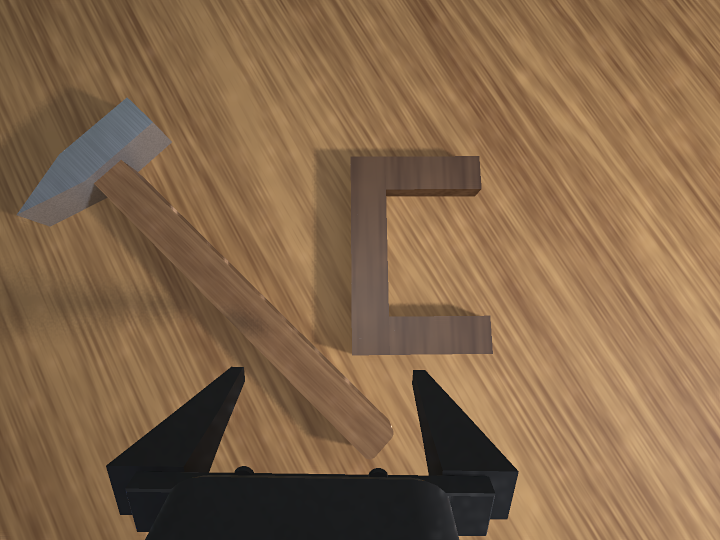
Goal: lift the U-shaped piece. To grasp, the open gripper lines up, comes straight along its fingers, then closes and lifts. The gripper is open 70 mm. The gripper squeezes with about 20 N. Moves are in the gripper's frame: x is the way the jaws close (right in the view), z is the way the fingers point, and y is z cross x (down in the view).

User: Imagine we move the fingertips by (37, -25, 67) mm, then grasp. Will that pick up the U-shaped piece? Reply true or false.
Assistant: true

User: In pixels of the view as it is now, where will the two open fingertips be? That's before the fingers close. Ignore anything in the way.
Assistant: (340, 265) and (464, 267)

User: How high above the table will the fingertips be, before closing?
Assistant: 9 mm
